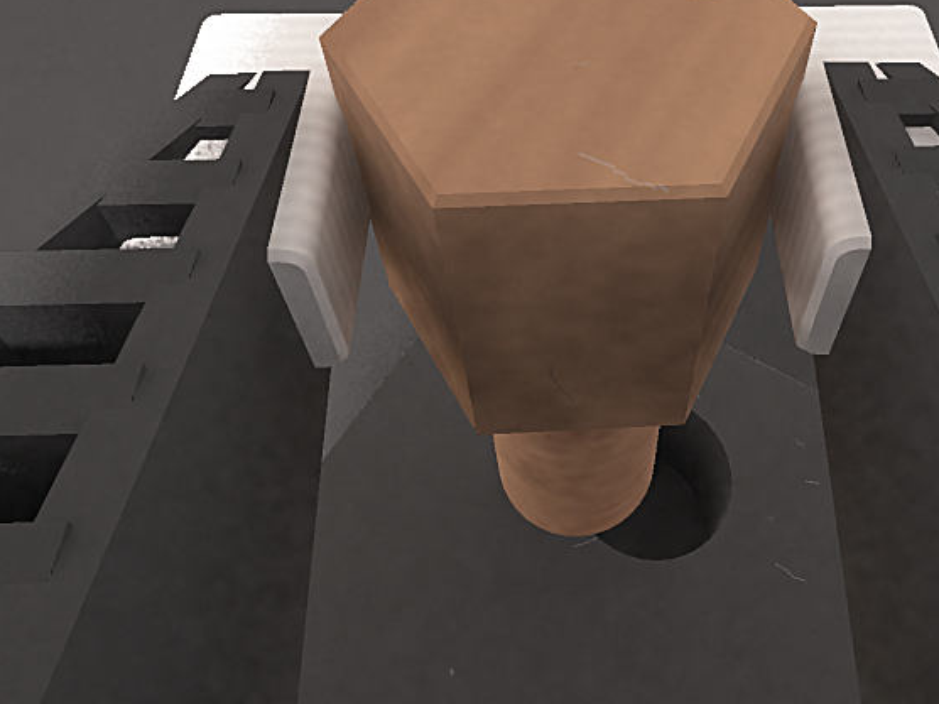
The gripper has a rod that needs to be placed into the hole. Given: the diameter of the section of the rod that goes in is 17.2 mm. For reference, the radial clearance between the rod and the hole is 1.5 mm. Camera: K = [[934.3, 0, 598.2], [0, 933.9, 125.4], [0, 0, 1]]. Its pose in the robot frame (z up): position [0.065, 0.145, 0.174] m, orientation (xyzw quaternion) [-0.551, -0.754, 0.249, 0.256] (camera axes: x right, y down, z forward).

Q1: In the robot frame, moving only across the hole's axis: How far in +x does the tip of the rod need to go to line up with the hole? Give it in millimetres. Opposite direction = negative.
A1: -5.2
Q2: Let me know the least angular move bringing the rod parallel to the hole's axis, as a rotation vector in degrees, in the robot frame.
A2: [-6, -1, 0]
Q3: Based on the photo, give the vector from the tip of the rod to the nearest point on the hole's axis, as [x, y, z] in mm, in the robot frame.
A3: [-5.2, 8.9, 0.0]
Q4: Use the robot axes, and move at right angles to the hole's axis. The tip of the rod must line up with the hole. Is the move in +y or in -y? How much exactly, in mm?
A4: +y, 8.9 mm
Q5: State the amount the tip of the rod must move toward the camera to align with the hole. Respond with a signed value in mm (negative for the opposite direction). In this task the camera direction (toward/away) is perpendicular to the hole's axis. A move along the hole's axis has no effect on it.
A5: -5.7
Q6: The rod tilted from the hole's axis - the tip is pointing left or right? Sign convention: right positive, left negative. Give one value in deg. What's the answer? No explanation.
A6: 5
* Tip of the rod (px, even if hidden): (576,460)
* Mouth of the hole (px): (650,473)
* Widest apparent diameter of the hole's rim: 171 px
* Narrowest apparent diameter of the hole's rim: 157 px
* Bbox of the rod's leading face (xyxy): [511, 399, 641, 527]
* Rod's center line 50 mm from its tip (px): (573,183)
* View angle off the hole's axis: 23°
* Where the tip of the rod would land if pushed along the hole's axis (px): (569,491)
